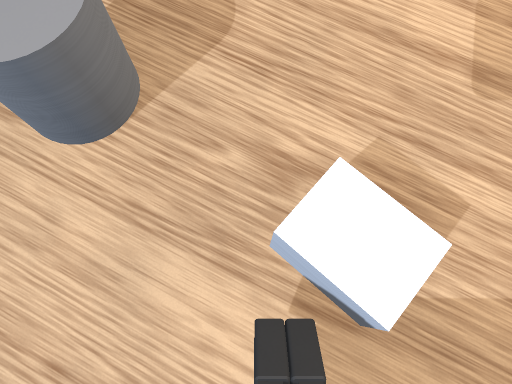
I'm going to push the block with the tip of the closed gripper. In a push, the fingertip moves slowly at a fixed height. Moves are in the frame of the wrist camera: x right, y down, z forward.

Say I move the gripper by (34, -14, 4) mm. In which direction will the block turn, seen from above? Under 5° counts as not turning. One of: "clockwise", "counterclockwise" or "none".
counterclockwise

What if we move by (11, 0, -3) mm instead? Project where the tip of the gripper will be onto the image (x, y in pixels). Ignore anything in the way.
(318, 336)

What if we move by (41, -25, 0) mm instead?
(411, 255)

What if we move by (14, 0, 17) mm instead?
(318, 315)

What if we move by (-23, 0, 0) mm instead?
(211, 332)
